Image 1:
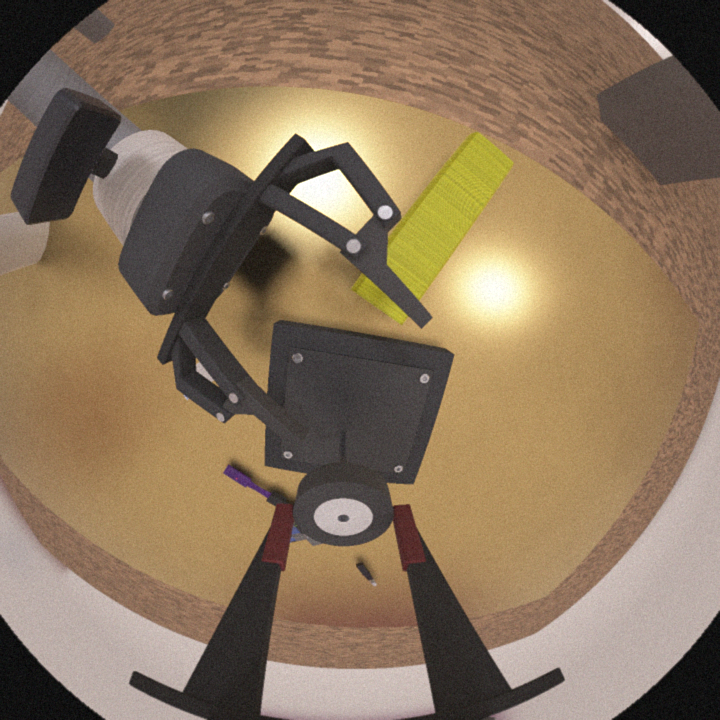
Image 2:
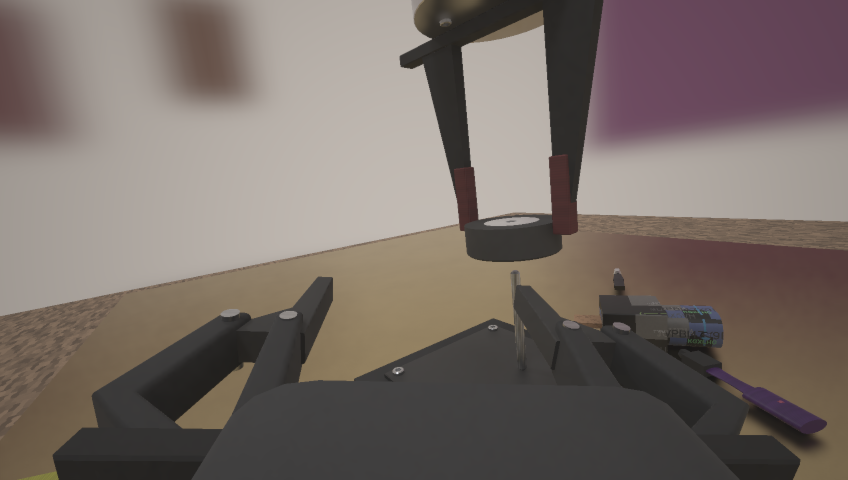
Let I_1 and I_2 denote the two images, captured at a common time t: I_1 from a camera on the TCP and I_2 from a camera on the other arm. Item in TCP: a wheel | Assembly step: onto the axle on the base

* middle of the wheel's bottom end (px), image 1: (343, 496)
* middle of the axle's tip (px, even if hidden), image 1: (343, 483)
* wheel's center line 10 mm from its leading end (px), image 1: (343, 512)
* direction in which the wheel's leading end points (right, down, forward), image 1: [-0.05, -0.27, 0.96]
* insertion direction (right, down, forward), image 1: [-0.05, -0.27, 0.96]
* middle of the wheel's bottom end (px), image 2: (513, 250)
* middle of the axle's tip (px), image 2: (514, 270)
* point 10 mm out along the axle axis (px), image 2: (513, 249)
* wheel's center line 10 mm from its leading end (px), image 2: (511, 229)
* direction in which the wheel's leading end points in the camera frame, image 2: [0.11, 0.98, 0.16]
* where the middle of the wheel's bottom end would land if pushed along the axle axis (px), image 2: (514, 270)
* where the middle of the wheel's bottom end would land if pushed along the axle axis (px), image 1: (343, 483)
